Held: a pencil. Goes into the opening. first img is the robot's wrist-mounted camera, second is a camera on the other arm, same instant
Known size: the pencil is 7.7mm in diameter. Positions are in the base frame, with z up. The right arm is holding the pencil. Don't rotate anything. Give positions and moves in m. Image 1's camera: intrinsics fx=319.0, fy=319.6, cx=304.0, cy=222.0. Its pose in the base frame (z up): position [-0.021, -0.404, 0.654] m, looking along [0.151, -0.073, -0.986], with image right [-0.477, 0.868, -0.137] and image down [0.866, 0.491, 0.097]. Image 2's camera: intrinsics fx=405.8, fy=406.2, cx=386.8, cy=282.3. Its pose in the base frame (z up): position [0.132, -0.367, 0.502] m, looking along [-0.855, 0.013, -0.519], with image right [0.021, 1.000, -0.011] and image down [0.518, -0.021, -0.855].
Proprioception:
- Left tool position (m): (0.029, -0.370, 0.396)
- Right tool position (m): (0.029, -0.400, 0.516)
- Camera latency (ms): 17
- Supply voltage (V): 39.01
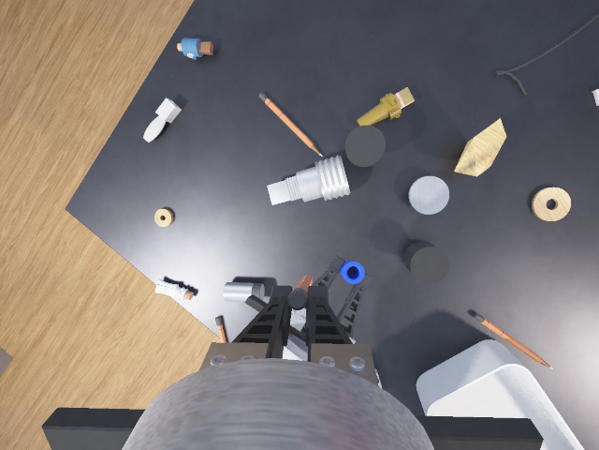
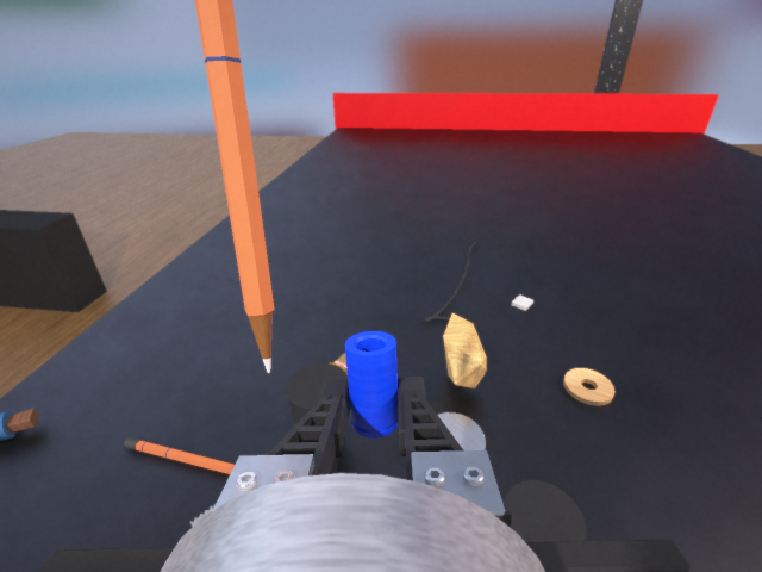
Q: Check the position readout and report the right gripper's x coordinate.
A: 0.029
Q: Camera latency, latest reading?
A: 17 ms
